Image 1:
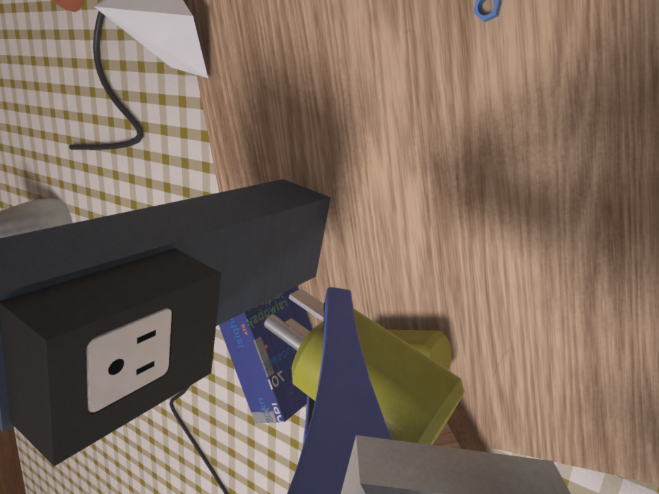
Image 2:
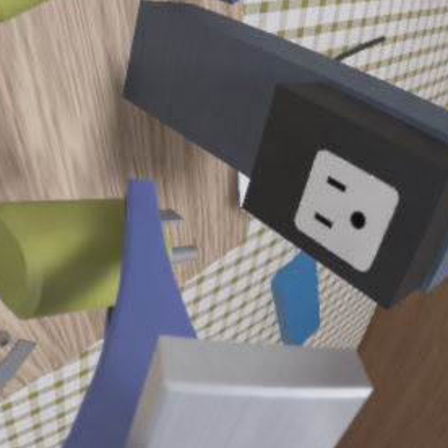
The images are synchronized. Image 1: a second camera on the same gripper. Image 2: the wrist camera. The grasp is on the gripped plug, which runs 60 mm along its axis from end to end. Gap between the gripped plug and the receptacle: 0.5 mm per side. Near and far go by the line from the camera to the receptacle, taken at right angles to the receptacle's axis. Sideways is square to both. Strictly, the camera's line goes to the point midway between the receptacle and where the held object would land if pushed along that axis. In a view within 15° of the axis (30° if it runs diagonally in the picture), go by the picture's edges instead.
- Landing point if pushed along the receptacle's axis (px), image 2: x=252, y=220
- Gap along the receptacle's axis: 3.32 cm
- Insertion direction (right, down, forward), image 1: [-0.81, -0.36, 0.46]
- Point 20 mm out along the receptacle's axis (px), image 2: x=304, y=225
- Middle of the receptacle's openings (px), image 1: x=132, y=359
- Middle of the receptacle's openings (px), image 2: x=342, y=210
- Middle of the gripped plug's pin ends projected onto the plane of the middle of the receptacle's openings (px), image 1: x=208, y=274
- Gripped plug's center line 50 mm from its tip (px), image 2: x=38, y=257

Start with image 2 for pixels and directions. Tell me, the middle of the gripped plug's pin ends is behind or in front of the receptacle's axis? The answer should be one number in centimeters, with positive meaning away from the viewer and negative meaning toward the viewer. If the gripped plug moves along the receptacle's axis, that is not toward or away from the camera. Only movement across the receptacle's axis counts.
3.69

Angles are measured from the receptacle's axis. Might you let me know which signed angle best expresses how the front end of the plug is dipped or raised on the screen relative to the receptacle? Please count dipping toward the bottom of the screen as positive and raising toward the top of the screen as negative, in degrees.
+6.4°
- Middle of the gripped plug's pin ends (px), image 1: x=279, y=313
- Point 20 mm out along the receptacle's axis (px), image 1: x=173, y=389
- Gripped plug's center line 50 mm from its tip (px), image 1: x=409, y=405
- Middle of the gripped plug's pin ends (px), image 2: x=181, y=242

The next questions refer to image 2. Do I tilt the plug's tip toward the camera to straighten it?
Yes.

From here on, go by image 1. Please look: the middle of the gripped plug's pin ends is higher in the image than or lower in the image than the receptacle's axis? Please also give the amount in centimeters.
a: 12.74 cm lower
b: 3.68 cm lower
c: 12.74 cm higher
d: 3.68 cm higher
d

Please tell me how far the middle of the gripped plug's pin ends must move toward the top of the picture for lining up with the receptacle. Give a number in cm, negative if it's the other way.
-3.68
